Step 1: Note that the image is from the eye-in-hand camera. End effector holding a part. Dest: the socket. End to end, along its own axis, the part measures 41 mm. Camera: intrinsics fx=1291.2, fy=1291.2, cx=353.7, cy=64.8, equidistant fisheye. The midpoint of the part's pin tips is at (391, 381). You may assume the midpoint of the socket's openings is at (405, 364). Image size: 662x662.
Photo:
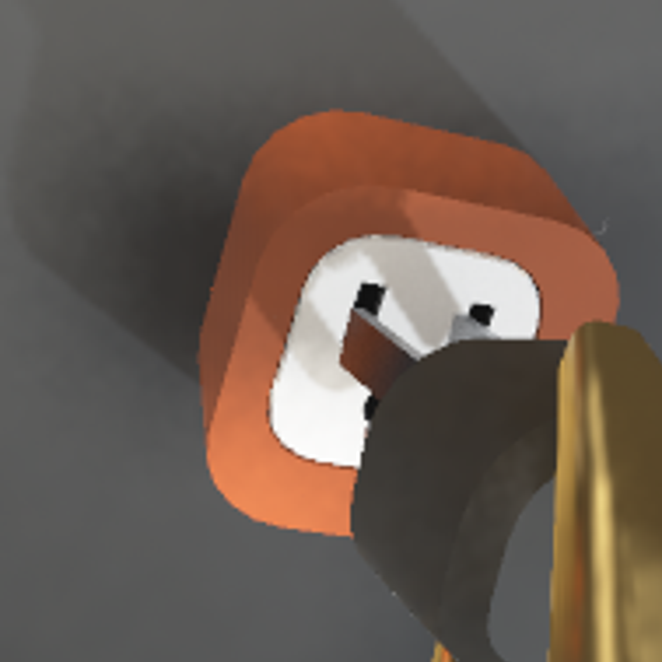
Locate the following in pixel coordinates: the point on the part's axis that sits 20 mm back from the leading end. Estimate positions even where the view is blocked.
(486, 460)

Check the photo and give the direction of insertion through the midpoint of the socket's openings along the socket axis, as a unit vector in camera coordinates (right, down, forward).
[-0.15, -0.31, 0.94]

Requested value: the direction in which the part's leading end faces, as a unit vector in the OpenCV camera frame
[-0.43, -0.18, 0.89]

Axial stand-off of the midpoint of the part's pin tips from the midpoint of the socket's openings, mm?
3.3 mm

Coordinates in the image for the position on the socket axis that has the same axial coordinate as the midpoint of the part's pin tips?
(411, 379)

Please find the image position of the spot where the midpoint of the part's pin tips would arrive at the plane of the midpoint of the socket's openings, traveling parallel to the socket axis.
(386, 365)

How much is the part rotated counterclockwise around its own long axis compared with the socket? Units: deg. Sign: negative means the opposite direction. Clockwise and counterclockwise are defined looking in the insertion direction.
1

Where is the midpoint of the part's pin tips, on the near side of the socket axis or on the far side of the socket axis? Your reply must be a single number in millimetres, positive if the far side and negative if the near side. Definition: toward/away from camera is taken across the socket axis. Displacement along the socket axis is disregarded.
-0.6

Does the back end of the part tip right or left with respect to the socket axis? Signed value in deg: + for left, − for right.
-18

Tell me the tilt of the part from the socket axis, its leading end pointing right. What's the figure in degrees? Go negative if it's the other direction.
-18

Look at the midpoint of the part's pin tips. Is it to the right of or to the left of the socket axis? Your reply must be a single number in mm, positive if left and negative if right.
2.0

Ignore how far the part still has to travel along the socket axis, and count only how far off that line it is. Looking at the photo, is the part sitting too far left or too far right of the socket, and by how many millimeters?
Too far left, 2.0 mm

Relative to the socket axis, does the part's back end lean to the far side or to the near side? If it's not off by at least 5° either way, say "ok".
ok

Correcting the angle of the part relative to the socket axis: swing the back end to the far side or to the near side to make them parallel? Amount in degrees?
1° to the far side
